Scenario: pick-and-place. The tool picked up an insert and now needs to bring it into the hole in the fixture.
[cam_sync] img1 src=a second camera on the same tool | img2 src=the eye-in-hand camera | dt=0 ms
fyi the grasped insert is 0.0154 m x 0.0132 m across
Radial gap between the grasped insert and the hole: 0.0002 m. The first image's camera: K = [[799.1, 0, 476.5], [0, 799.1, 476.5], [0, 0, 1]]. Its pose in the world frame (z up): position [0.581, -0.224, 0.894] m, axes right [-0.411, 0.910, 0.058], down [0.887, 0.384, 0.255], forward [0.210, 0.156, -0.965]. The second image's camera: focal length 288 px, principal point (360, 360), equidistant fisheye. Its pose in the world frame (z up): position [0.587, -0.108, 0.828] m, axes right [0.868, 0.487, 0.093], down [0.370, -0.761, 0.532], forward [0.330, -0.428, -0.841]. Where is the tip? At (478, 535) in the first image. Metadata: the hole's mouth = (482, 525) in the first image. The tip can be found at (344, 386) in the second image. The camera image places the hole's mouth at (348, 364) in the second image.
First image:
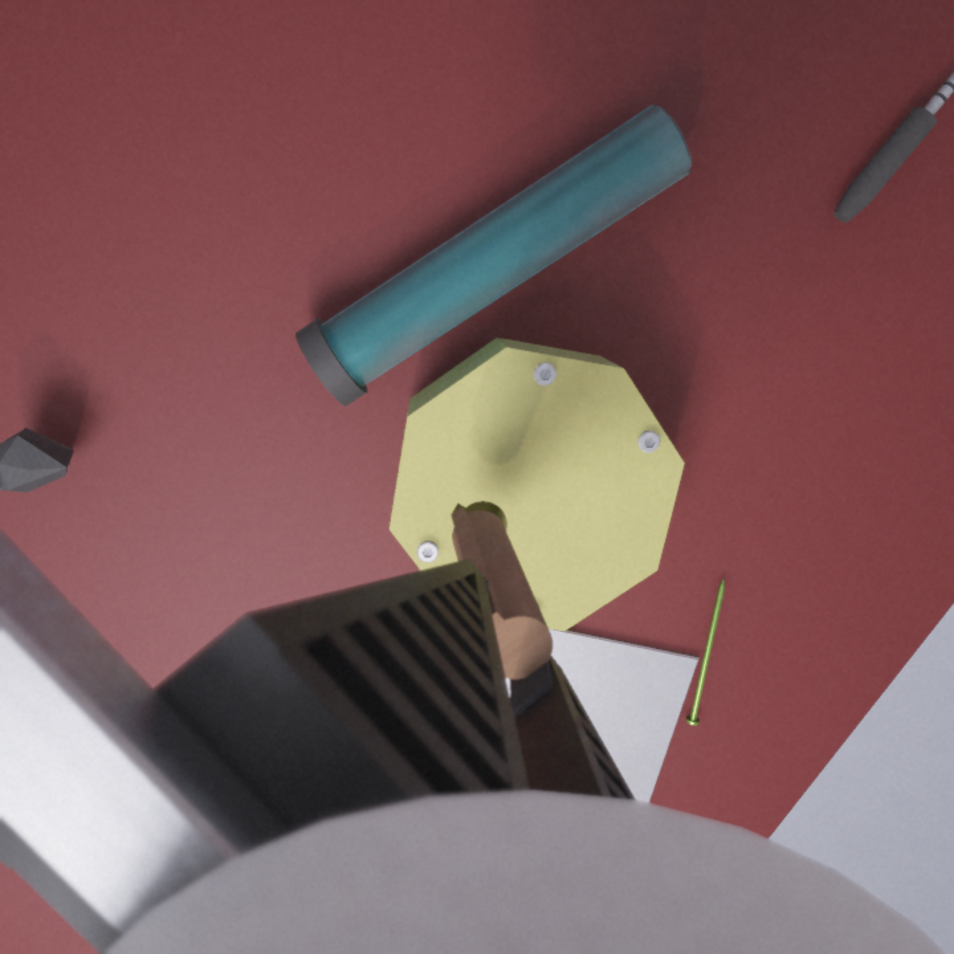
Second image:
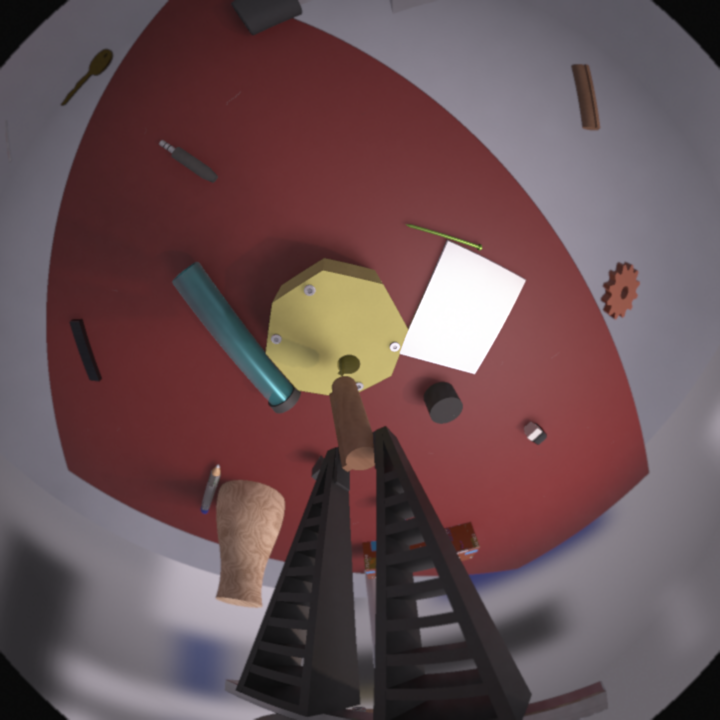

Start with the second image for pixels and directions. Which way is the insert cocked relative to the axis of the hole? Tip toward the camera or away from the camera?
away

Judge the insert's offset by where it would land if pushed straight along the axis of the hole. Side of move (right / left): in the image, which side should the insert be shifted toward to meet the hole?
Right

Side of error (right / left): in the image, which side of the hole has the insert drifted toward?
Left

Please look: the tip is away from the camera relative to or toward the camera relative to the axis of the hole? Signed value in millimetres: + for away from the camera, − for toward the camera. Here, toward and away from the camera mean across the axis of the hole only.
1.6

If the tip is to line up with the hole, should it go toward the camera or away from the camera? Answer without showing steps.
toward

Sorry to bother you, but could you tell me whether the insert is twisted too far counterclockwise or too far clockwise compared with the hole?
Clockwise

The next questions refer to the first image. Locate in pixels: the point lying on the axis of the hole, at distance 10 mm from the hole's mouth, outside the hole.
(484, 537)

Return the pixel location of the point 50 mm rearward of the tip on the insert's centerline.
(516, 643)

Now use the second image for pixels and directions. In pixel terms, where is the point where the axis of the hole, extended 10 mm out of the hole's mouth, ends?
(349, 374)

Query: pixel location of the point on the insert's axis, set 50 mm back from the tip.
(362, 456)

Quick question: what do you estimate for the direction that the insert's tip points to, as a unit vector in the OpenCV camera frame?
[-0.19, -0.46, 0.87]

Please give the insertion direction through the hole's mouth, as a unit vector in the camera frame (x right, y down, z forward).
[-0.09, -0.53, 0.84]

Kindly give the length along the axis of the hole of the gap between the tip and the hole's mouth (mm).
18.2 mm

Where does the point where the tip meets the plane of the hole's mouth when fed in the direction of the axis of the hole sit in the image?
(342, 367)

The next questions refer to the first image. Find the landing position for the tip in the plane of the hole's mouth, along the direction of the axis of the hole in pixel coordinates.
(474, 513)

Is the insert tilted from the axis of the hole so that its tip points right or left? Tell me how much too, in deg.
left, 4°
